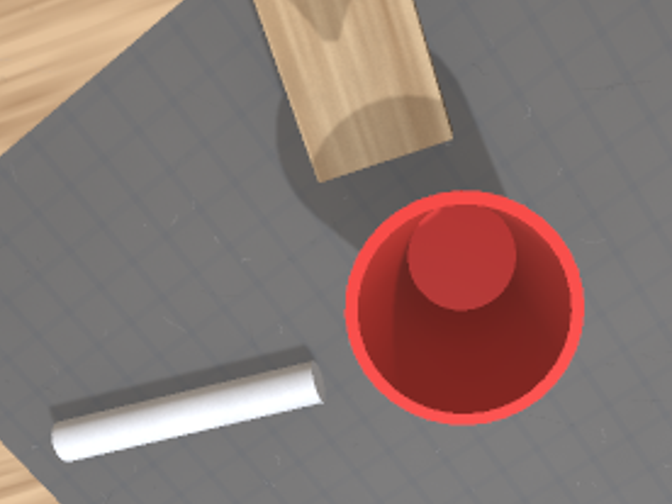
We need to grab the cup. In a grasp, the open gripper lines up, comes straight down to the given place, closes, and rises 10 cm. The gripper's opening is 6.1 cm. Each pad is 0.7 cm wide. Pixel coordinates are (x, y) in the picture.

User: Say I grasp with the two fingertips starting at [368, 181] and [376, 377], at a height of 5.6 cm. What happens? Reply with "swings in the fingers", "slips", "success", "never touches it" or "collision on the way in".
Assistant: slips
